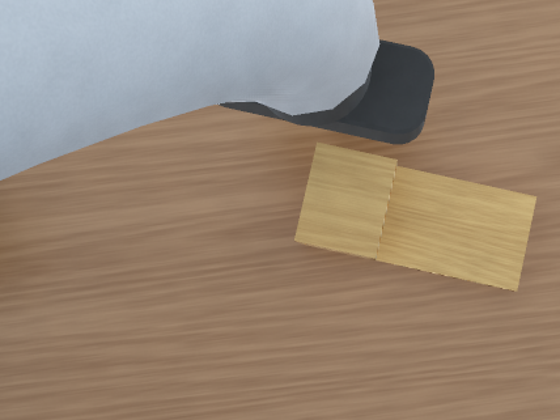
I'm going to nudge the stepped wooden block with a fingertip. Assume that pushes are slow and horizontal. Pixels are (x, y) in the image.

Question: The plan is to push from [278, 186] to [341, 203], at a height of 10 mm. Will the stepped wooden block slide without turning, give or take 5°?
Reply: Yes.
